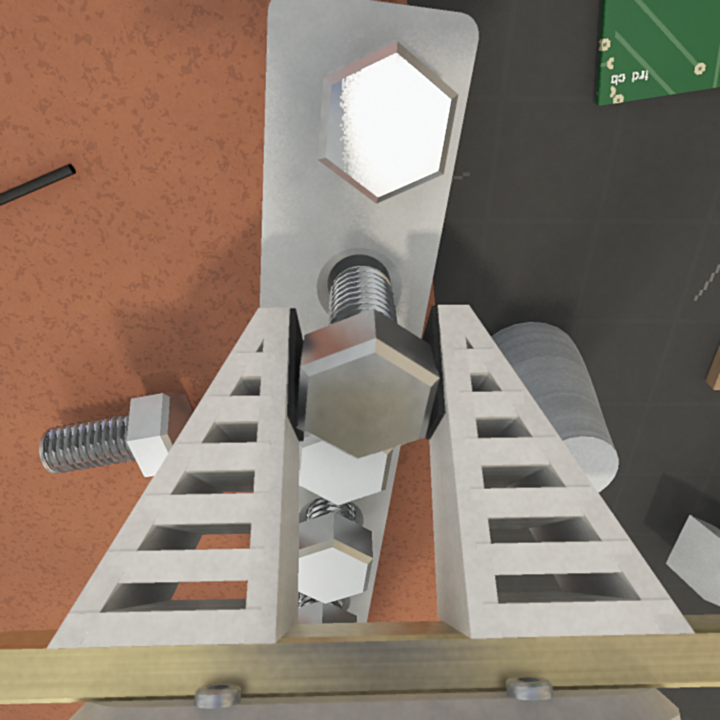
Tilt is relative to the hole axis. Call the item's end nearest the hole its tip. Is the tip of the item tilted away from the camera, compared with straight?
No
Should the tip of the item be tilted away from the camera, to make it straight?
Yes
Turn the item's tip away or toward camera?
away
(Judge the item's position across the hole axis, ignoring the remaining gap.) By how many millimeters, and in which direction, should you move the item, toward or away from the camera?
0.7 mm away from the camera
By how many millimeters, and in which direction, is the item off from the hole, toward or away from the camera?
0.7 mm toward the camera
